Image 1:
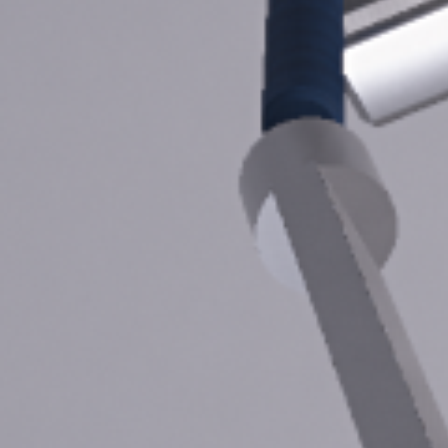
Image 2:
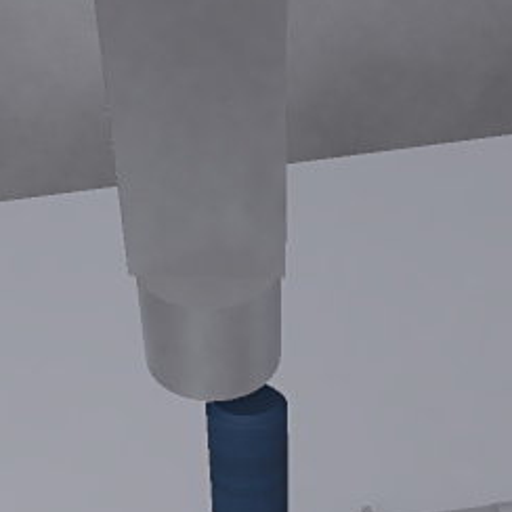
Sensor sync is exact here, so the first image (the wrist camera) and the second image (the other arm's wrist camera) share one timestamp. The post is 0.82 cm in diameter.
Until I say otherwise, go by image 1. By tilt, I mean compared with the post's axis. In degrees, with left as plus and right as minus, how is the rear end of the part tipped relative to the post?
-9°

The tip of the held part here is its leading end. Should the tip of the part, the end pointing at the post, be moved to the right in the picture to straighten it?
Yes

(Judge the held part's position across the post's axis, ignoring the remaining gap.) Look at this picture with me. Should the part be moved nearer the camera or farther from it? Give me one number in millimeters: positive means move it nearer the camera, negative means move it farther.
+3.3 mm

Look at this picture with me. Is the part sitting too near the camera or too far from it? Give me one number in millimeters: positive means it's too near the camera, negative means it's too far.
-3.3 mm

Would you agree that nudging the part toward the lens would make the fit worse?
No

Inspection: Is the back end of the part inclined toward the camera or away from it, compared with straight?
The back end is inclined 6° toward the camera.
